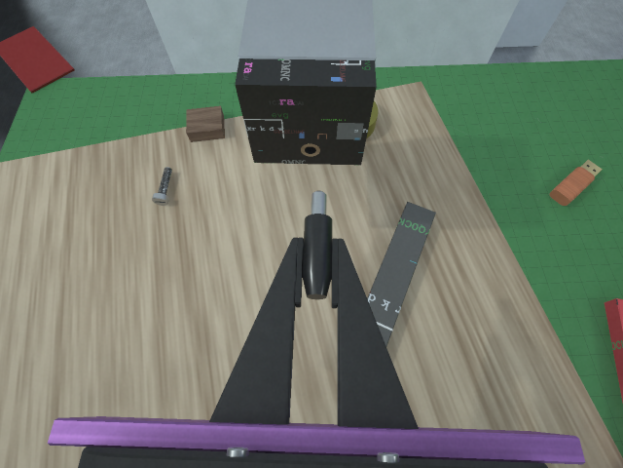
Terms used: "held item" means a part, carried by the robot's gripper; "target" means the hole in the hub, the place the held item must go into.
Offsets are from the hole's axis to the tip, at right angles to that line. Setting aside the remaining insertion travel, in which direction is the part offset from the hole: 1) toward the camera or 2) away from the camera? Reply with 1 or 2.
1
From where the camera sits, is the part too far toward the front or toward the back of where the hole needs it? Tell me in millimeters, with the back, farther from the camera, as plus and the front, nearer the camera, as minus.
-28.0 mm
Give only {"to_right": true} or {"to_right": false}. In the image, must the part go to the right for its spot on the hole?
{"to_right": false}
